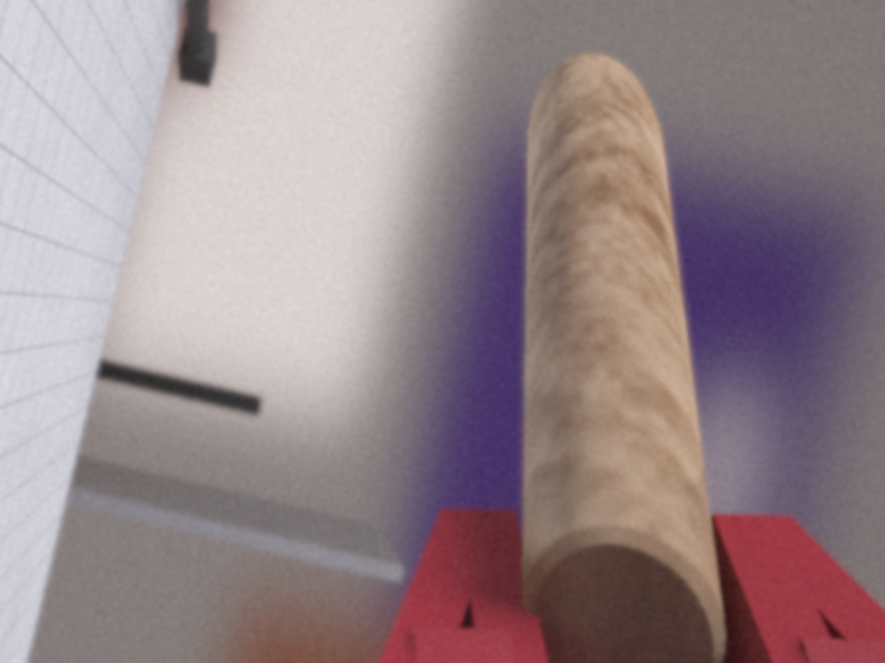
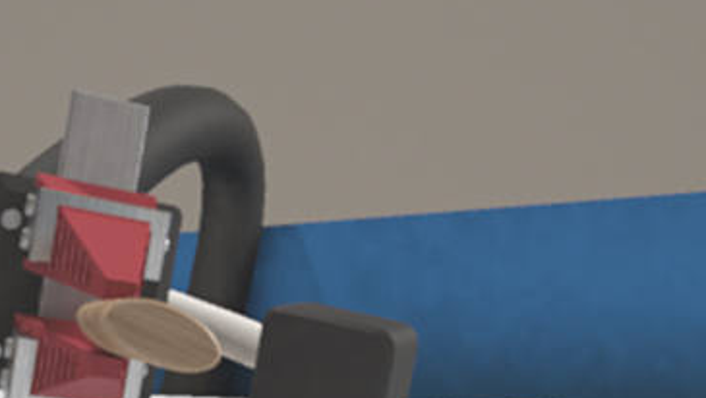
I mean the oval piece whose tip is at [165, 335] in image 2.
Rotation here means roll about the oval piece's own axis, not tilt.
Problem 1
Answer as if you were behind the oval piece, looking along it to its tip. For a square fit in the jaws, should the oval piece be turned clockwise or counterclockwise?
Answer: Clockwise
